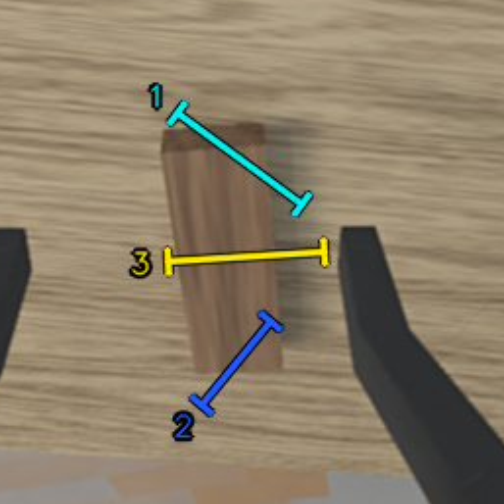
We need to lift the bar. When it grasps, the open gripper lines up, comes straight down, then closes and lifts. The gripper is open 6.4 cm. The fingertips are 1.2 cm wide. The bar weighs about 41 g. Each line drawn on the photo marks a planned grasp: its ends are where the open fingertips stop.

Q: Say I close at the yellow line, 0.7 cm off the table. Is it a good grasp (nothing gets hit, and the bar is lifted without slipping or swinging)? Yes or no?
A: Yes
